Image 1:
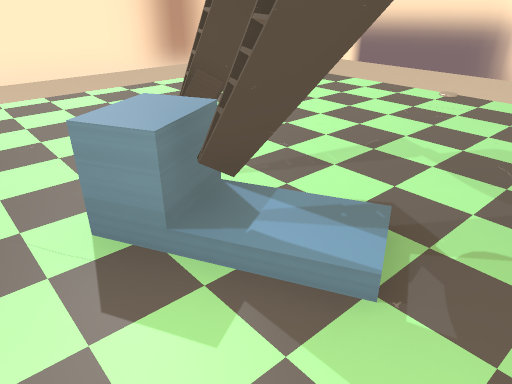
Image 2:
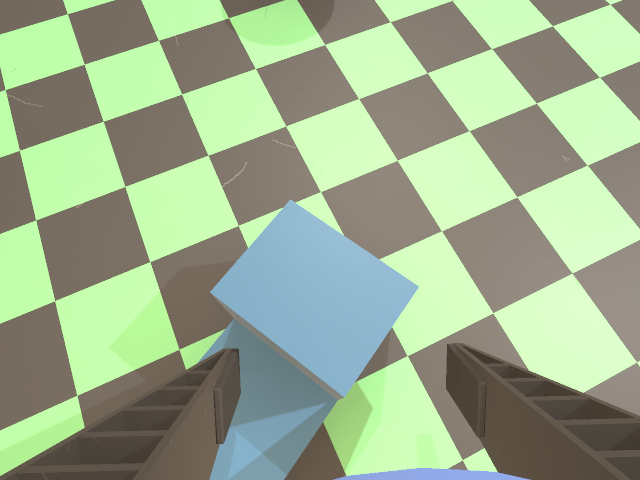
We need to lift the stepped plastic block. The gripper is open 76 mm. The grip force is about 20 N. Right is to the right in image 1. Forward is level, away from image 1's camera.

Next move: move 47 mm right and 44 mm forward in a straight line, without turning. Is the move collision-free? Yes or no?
Yes
